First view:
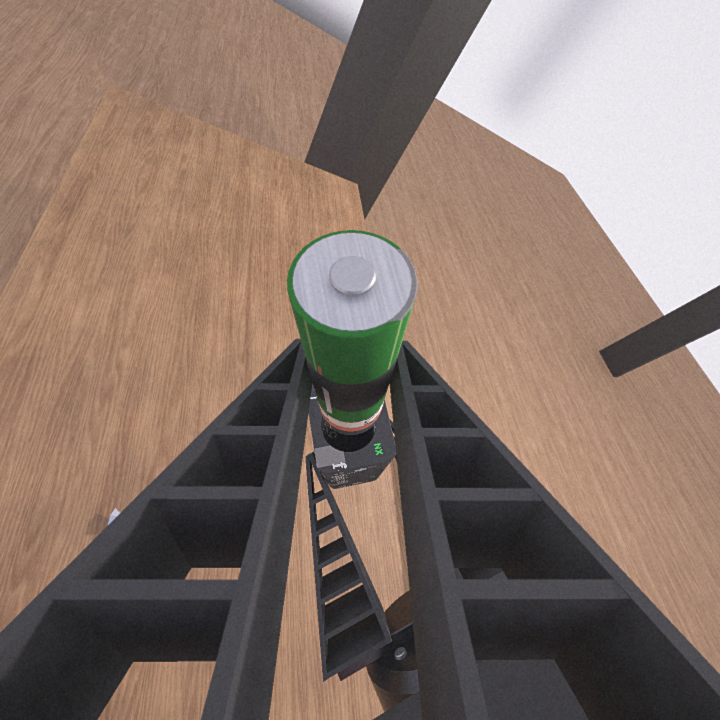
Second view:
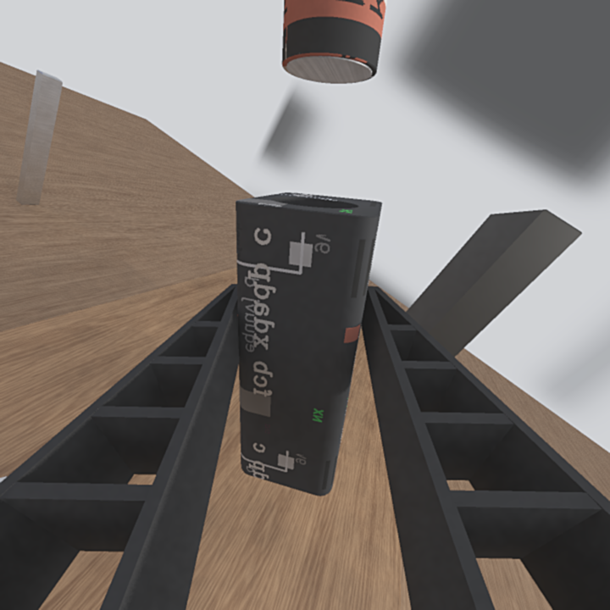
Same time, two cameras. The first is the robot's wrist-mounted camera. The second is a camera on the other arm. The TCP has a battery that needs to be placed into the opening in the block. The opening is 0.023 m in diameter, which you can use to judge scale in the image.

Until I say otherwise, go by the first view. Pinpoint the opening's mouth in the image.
[348, 423]
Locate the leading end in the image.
[350, 404]
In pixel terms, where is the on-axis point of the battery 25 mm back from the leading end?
[351, 378]
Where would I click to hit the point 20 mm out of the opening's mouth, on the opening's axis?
[348, 410]
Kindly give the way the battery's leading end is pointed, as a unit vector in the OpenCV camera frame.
[-0.03, 0.40, 0.91]
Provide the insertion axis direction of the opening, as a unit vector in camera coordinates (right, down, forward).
[-0.03, 0.40, 0.91]
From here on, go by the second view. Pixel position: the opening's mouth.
[314, 202]
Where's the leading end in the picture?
[328, 72]
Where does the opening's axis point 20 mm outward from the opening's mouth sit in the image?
[322, 112]
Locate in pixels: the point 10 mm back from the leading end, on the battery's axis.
[334, 13]
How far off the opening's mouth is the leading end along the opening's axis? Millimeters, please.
27.6 mm
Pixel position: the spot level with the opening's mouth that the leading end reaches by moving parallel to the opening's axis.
[317, 202]
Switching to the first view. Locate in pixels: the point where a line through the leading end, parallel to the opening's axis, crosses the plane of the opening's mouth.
[350, 423]
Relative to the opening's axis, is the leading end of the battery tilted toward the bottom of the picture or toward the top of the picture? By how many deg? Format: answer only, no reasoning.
0°
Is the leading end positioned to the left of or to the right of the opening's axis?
Right
